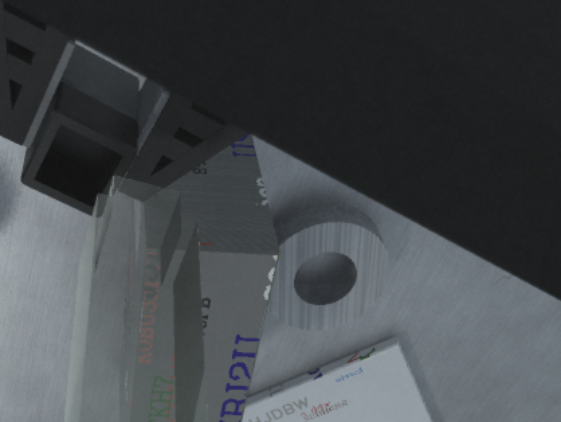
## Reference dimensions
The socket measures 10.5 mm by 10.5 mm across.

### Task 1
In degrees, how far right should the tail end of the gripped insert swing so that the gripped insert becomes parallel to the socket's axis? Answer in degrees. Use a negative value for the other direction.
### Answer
0
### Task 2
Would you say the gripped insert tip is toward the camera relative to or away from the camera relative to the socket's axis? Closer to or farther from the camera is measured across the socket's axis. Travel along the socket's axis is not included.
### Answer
away
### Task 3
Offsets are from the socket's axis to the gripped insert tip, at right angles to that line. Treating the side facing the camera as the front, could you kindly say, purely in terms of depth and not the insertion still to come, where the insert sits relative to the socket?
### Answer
Behind it
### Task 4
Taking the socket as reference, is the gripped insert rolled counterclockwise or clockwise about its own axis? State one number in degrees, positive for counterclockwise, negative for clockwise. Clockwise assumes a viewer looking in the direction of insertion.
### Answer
+13
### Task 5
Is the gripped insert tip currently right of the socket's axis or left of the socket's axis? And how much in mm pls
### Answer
right, 9.6 mm
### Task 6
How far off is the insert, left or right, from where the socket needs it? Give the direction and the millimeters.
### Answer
9.6 mm right
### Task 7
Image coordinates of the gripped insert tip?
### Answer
[138, 210]
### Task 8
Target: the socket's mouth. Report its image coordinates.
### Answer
[77, 167]
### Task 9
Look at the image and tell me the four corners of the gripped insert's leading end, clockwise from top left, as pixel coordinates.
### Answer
[115, 175], [178, 191], [159, 244], [100, 229]
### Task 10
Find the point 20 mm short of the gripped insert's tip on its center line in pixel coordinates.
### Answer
[135, 296]
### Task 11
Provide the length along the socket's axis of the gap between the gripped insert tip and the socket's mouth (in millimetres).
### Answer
7.8 mm
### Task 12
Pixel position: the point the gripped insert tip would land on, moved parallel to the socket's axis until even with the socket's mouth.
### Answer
[139, 182]
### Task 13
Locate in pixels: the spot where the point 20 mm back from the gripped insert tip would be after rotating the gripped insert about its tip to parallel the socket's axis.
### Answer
[135, 296]
